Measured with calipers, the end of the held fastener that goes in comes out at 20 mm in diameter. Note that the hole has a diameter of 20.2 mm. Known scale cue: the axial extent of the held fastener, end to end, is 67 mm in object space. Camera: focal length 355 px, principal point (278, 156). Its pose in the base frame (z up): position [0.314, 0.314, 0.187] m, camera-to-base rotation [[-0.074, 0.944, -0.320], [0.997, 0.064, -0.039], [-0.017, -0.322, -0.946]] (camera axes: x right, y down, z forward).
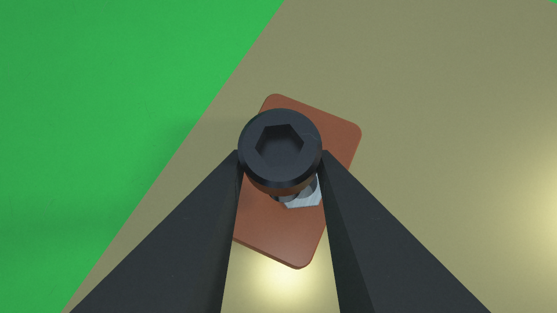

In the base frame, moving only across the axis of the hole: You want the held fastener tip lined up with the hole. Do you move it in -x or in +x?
-x

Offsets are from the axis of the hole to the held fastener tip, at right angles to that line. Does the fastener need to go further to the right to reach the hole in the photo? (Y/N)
Y

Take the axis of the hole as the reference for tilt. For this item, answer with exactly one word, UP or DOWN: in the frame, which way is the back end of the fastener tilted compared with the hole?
DOWN

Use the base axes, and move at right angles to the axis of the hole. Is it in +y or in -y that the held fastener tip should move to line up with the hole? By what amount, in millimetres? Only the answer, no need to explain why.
+y, 8.9 mm

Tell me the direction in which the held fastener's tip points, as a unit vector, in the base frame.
[-0.03, 0.02, -1.00]

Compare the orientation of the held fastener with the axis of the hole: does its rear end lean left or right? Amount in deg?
Left, 1°

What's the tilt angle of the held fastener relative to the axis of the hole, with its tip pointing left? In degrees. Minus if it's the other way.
-1

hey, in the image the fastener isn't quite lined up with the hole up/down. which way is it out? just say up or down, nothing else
down

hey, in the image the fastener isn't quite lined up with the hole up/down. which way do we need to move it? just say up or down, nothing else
up
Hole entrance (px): (299, 181)
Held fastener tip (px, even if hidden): (283, 185)
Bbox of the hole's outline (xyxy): [282, 164, 317, 198]
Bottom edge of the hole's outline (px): (300, 198)
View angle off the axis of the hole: 15°
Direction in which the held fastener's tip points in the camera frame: [0.04, 0.29, 0.96]

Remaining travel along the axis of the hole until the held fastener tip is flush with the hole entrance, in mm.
Can't tell exactly from nearly end-on: probably 7 to 28 mm. A side view would settle it.
